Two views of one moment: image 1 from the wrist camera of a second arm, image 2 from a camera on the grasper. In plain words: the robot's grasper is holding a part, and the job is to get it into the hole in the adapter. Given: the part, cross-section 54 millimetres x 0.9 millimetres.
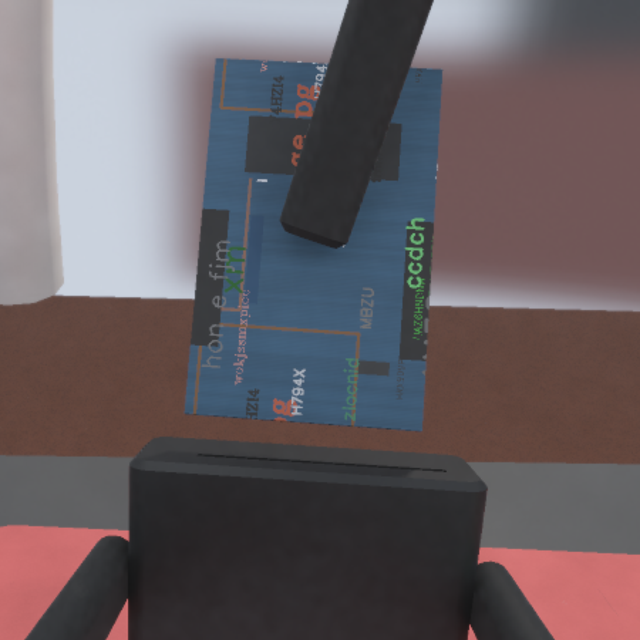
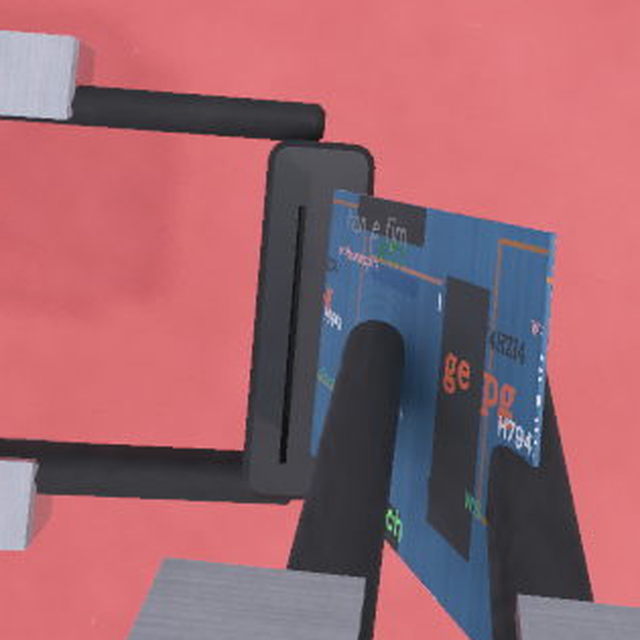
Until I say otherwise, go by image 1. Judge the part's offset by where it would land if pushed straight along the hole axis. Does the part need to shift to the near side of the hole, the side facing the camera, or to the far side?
near

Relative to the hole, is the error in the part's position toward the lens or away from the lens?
Away from the lens

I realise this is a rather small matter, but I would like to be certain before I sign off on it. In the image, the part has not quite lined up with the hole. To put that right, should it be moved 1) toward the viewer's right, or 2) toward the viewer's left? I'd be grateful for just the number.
1

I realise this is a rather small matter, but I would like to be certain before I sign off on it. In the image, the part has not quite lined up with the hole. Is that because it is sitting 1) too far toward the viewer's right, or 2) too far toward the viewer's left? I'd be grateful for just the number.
2

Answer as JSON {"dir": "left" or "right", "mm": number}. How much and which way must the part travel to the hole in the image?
{"dir": "right", "mm": 4.8}

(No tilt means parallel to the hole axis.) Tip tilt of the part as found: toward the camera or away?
As found, the tip is tilted 17° toward the camera.

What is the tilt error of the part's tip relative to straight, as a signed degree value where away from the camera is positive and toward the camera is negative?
-17°
